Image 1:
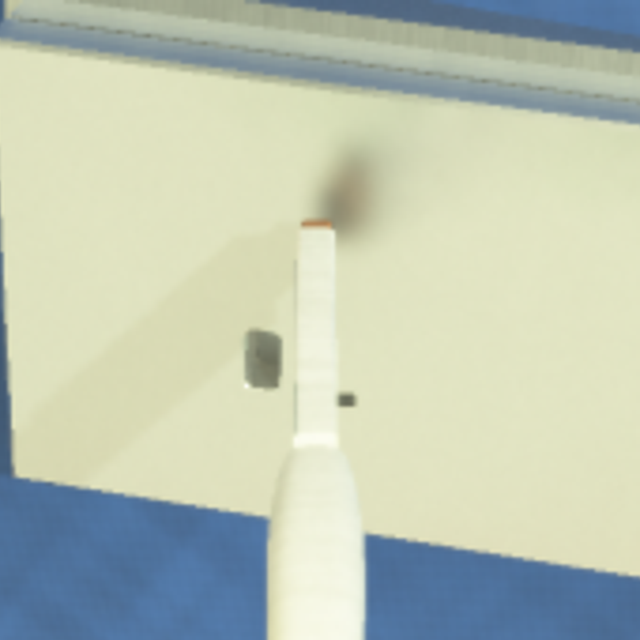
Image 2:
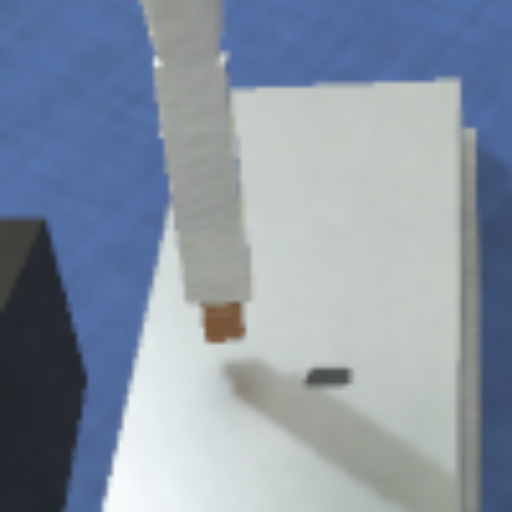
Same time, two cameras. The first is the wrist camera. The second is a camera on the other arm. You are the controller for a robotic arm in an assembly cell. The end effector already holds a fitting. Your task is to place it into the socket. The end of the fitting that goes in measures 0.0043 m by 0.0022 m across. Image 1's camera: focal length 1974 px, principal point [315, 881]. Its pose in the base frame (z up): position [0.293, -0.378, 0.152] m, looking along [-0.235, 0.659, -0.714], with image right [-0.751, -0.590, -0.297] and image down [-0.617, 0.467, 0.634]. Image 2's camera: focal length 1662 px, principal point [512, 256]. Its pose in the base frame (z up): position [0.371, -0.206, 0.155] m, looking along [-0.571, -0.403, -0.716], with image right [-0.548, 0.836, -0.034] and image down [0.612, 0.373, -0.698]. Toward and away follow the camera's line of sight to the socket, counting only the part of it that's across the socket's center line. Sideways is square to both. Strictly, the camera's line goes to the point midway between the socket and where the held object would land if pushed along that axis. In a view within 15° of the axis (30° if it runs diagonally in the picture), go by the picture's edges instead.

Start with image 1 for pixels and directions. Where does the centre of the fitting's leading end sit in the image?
[315, 246]
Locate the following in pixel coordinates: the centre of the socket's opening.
[262, 361]
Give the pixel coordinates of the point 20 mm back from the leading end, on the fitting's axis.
[315, 381]
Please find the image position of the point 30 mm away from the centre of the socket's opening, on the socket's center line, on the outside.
[165, 565]
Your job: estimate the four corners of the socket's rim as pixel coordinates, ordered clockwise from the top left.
[245, 330], [281, 335], [278, 392], [243, 386]
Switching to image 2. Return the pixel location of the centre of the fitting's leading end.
[225, 336]
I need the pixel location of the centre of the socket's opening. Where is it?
[328, 376]
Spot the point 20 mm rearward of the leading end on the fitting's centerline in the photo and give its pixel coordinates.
[204, 174]
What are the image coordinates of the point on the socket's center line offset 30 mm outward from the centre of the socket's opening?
[295, 158]
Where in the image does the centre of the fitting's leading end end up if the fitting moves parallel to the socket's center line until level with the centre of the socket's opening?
[229, 354]
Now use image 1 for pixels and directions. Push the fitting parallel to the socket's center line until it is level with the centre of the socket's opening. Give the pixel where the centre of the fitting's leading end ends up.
[323, 230]
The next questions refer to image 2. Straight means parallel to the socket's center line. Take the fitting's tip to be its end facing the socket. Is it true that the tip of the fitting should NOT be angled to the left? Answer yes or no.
yes
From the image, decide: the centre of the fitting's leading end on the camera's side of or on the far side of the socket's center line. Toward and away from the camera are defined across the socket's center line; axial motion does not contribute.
far side
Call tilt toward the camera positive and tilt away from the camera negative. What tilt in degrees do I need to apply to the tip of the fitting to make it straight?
-11°
